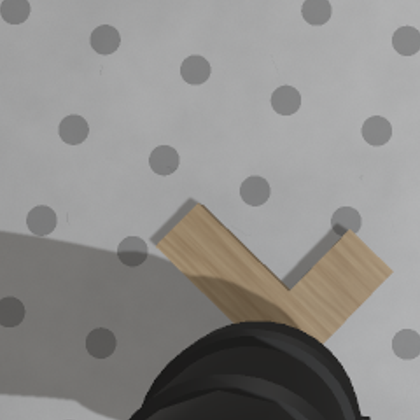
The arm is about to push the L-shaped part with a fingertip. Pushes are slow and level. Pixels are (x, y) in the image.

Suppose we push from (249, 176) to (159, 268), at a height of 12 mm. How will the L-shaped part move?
It slides, and turns counterclockwise by about 35° (seen from above).
